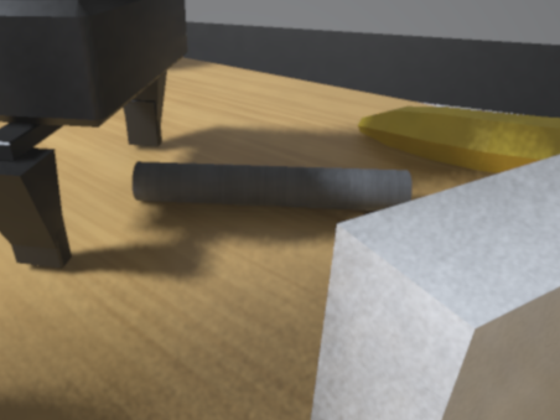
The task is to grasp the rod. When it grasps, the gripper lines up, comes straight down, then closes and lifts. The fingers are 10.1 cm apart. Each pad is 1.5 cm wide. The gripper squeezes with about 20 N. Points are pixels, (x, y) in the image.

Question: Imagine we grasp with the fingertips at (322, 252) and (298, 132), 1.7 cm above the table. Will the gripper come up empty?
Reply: Yes.
